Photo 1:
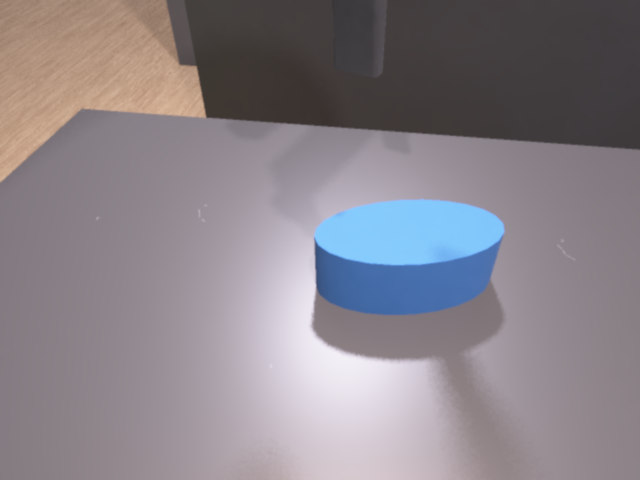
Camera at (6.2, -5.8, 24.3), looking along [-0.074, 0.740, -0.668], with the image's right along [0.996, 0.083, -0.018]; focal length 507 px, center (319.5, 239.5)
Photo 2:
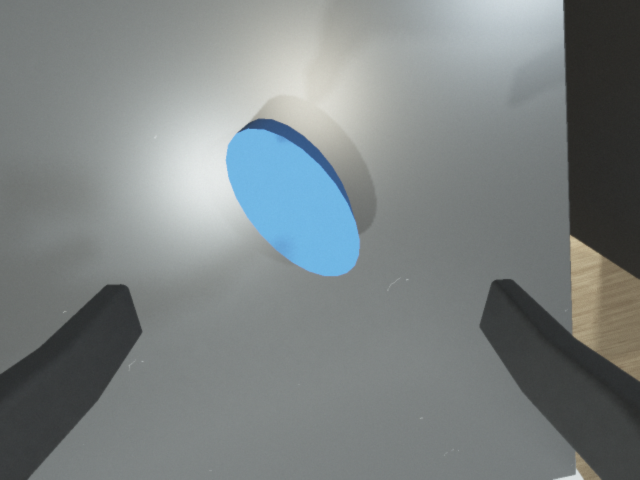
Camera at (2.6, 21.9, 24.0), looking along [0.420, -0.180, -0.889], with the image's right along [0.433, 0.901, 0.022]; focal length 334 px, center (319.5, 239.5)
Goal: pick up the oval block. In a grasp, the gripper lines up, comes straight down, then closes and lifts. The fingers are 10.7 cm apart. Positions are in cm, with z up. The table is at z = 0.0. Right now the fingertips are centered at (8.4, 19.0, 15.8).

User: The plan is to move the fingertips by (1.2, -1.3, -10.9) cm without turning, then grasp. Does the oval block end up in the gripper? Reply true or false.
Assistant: false

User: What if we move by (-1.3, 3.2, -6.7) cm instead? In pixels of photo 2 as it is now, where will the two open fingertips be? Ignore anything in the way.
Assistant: (244, 169) and (480, 167)

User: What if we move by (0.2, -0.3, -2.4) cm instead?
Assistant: (161, 276) and (448, 273)

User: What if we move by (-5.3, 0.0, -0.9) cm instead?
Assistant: (16, 145) and (425, 143)

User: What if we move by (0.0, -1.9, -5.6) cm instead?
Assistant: (159, 247) and (389, 245)

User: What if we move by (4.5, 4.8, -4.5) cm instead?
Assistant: (332, 279) and (565, 276)

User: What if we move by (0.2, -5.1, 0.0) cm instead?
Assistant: (16, 369) and (337, 364)

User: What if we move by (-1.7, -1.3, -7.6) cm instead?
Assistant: (164, 194) and (381, 193)
